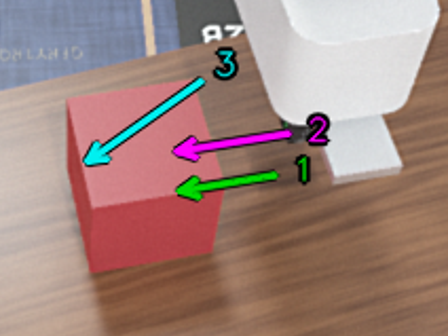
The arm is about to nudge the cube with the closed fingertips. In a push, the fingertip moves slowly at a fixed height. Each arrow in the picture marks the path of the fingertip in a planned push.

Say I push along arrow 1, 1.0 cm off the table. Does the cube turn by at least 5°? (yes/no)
no
